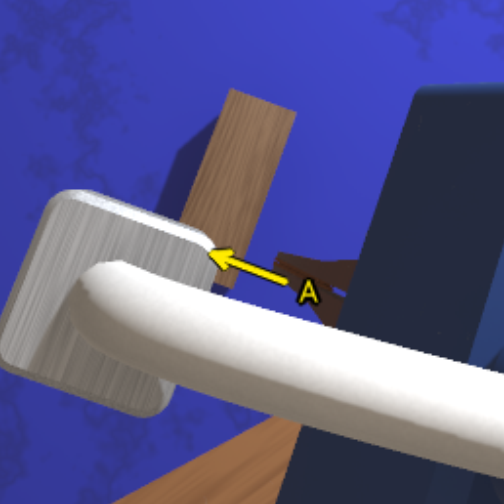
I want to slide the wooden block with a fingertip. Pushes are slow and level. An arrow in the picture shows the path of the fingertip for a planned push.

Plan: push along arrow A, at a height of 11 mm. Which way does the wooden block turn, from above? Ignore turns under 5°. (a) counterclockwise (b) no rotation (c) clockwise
c

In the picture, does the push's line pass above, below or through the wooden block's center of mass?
Below it
